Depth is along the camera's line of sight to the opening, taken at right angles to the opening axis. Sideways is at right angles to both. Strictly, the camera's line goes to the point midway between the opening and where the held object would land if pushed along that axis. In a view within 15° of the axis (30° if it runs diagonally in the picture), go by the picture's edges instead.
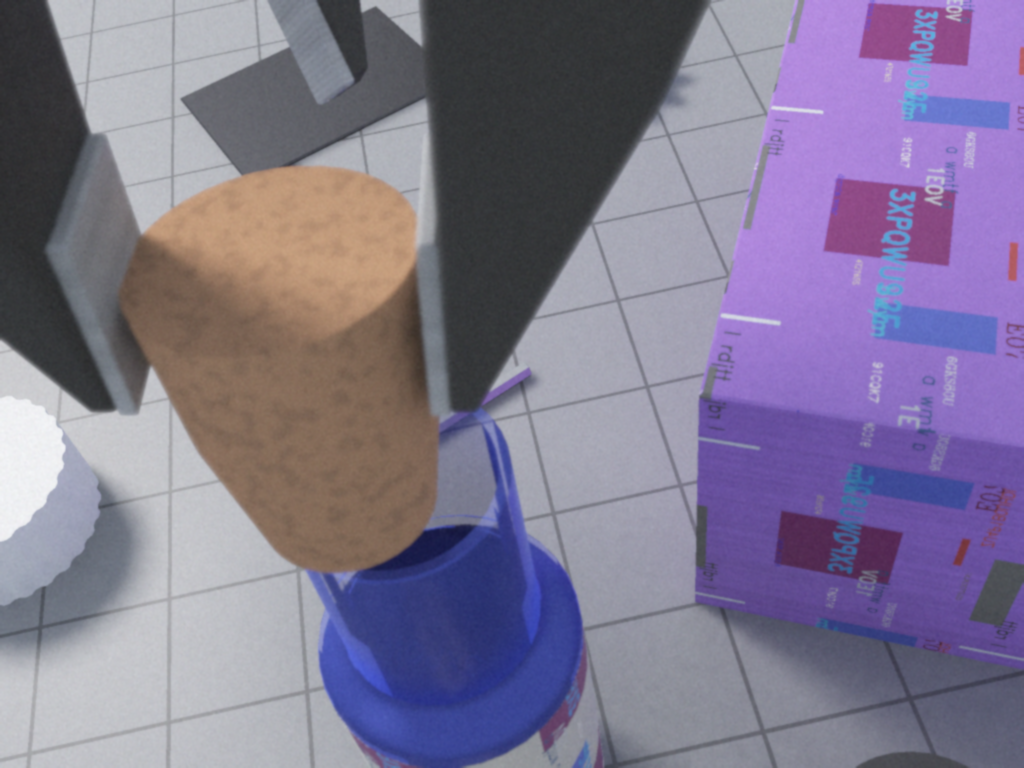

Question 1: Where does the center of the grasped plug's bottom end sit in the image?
(349, 500)
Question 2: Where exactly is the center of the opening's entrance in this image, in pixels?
(393, 476)
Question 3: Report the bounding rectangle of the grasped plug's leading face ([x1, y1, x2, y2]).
[262, 434, 436, 573]
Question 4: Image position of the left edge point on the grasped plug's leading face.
(263, 530)
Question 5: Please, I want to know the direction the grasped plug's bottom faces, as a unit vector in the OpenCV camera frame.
[0.11, 0.70, 0.70]
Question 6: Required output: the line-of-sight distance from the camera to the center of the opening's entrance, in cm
17.2 cm
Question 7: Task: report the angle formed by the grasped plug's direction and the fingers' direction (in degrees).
9°
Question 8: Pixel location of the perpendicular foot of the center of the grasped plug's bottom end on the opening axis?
(376, 429)
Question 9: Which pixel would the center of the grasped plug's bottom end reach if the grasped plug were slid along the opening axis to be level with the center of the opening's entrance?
(369, 545)
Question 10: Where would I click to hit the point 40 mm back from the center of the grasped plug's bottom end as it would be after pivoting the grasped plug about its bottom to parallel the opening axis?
(265, 301)
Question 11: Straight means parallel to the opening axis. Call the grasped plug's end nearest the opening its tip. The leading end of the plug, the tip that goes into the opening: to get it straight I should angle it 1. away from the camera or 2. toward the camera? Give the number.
1
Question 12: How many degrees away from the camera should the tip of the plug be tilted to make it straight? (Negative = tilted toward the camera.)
6°
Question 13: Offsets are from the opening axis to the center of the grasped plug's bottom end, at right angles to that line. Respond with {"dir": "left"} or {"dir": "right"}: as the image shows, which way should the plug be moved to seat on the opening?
{"dir": "right"}
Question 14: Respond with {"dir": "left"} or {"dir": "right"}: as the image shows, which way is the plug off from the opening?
{"dir": "left"}
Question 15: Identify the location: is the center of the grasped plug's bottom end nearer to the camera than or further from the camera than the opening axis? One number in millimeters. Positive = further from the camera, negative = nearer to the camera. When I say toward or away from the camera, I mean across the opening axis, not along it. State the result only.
-10
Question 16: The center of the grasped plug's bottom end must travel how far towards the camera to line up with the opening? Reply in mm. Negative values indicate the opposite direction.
-10
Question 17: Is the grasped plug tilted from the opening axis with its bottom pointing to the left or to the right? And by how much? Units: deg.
left, 3°
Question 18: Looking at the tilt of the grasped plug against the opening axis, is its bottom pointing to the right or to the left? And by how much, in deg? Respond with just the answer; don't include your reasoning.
left, 3°
